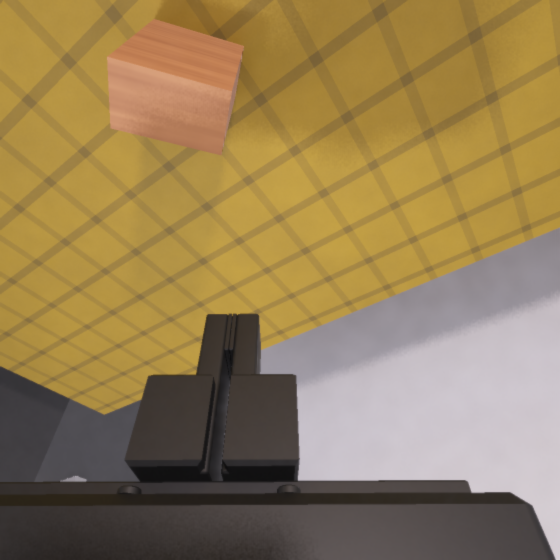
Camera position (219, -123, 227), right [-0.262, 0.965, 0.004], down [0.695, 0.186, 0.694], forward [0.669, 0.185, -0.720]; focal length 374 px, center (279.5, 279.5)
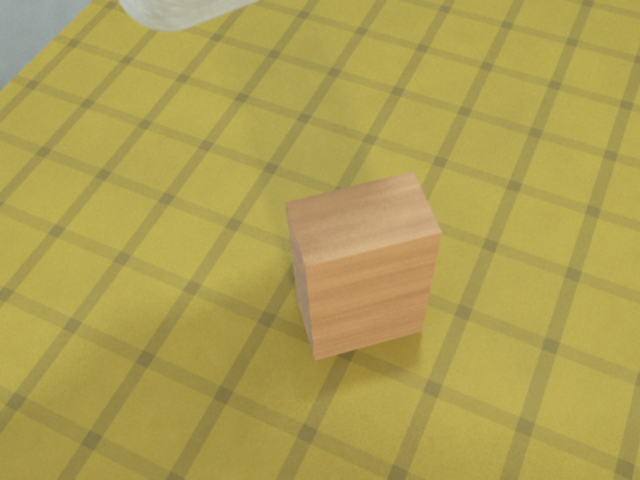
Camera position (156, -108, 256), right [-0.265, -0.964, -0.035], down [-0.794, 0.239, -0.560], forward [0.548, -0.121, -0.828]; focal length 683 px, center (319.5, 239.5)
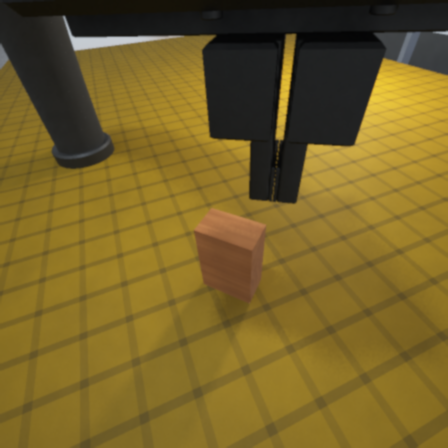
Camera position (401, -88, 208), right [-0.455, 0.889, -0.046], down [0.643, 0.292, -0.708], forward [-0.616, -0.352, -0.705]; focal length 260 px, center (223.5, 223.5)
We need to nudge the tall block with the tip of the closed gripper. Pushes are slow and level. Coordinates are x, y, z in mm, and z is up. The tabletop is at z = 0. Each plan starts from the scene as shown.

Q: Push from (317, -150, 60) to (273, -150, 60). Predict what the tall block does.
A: It starts to tip over.

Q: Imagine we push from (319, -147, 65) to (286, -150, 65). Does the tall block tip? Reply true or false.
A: true

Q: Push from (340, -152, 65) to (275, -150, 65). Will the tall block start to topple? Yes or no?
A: Yes
